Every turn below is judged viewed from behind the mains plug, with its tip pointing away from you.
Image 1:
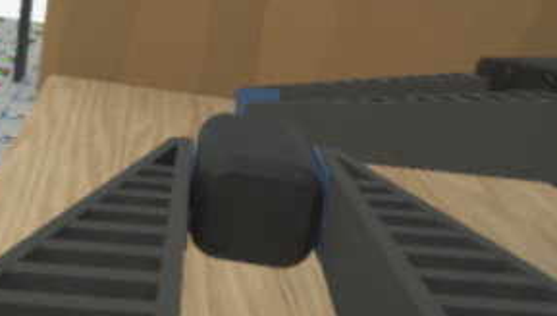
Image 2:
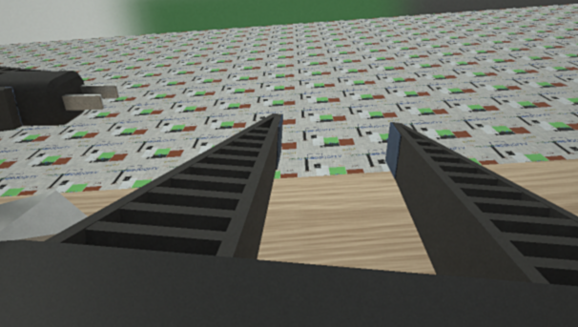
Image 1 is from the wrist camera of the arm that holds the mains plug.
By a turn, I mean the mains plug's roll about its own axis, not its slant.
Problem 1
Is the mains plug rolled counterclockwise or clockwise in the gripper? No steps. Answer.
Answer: clockwise
